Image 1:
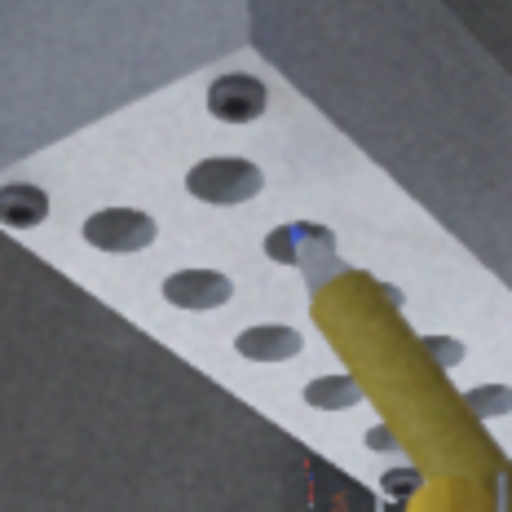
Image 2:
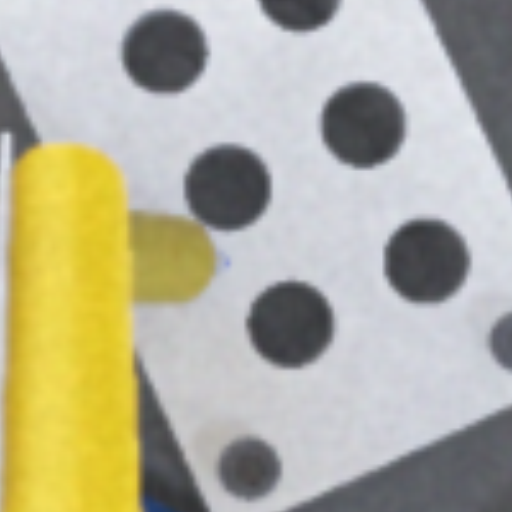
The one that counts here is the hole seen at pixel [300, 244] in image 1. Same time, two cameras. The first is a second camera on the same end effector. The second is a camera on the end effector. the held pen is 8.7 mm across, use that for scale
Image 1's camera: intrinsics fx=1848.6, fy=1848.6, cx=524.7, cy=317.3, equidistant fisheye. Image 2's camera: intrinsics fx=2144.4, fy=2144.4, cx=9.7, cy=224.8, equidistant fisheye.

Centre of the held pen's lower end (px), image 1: (292, 227)
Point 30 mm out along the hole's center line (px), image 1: (313, 460)
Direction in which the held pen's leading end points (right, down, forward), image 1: [-0.54, -0.69, 0.48]
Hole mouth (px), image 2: (227, 187)
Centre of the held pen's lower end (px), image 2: (226, 263)
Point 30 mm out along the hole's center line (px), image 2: (236, 171)
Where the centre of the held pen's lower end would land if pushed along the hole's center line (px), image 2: (225, 263)
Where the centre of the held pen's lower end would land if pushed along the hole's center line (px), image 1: (291, 205)
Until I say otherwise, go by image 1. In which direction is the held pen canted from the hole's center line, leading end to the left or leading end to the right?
Left
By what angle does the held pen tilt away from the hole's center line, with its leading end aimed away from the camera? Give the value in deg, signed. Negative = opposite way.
3
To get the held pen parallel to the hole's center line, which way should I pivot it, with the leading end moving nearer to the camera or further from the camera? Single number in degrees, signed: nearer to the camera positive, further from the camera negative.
3
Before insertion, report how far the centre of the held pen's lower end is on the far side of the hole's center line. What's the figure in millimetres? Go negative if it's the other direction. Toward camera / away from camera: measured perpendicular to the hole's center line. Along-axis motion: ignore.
-7.8
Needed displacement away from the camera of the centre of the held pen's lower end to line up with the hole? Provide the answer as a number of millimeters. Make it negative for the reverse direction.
7.8
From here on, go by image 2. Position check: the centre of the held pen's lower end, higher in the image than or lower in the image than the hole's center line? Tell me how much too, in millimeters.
7.9 mm lower
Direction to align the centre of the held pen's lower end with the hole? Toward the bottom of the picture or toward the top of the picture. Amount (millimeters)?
7.9 mm up
